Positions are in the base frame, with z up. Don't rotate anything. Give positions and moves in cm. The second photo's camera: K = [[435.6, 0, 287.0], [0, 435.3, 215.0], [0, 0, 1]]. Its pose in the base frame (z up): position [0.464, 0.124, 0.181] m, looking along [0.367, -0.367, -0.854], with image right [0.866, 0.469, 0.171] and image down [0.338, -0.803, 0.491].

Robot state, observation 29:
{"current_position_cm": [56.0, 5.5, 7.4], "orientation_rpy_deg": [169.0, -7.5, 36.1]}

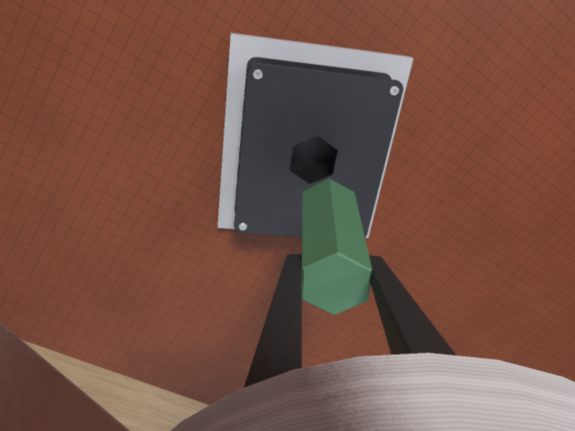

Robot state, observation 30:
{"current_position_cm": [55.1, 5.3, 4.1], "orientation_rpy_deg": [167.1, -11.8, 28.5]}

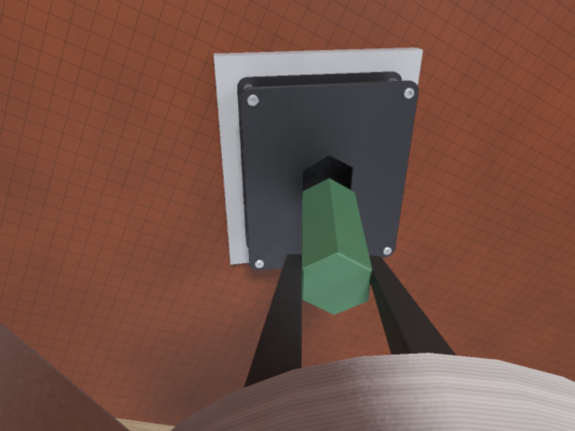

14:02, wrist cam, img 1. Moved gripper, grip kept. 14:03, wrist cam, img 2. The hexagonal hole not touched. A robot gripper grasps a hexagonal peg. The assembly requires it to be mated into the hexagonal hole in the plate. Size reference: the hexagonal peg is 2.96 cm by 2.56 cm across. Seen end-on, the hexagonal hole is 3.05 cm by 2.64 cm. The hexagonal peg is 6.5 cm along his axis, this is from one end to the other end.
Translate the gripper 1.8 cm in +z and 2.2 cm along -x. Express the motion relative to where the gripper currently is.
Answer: [-2.2, 0.0, 1.8]
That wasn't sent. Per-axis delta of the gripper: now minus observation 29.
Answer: [-0.9, -0.2, -3.3]
